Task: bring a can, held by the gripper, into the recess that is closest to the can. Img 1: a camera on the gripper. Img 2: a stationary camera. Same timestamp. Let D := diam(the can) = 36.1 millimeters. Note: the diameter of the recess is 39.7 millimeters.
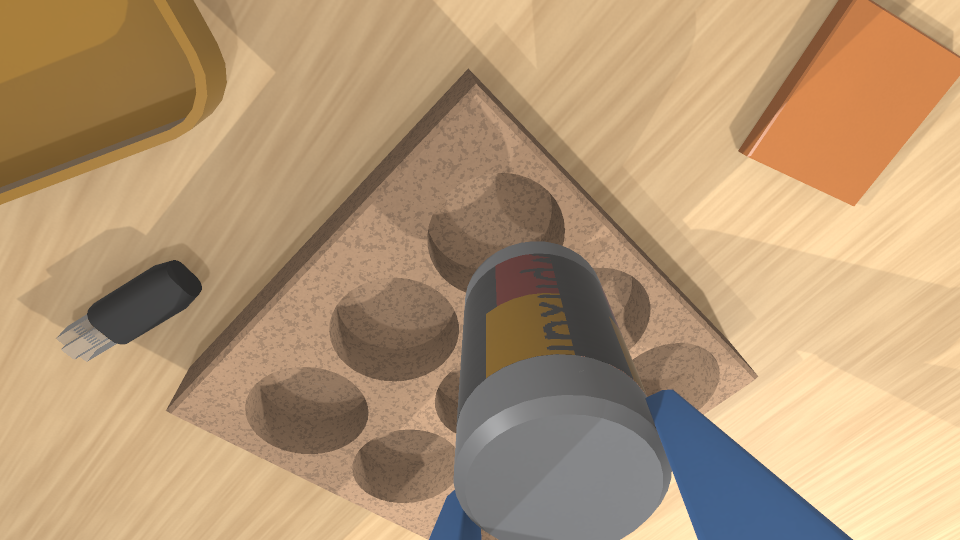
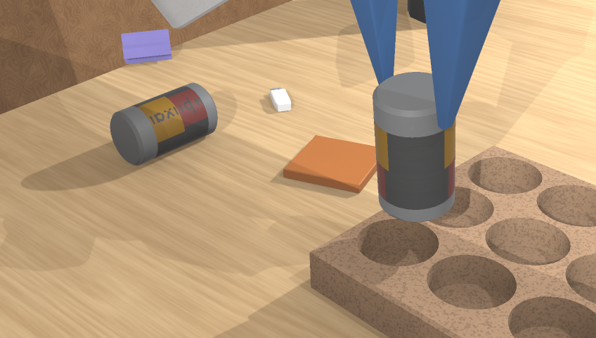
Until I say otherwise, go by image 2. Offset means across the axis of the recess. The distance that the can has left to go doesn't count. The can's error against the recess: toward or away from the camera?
Away
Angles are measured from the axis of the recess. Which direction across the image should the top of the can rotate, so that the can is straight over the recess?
Right
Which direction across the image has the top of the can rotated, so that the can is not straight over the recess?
Left
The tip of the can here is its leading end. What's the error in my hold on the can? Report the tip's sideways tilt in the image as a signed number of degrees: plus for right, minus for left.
3°
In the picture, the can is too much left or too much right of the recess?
Too much right
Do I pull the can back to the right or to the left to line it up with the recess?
left
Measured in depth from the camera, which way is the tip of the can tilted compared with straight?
Away from the camera
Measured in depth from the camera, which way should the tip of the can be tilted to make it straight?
Toward the camera
